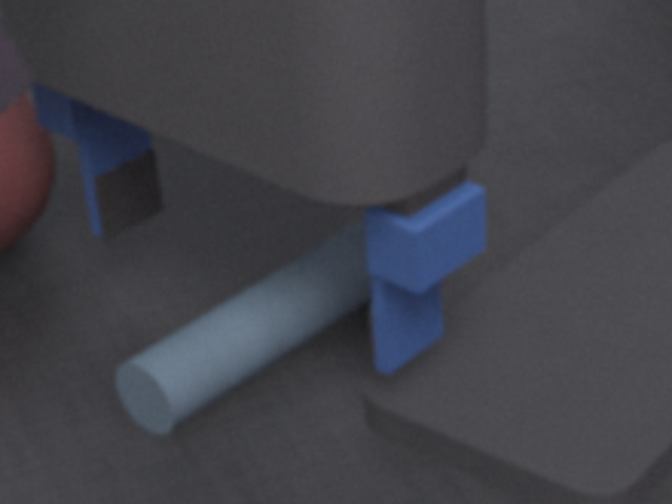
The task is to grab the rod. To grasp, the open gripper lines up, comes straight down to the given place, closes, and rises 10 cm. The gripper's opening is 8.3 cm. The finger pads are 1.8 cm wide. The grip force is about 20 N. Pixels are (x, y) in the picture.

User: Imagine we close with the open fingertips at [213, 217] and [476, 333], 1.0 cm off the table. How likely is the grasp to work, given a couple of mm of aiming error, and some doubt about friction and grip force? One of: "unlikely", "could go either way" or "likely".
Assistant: could go either way
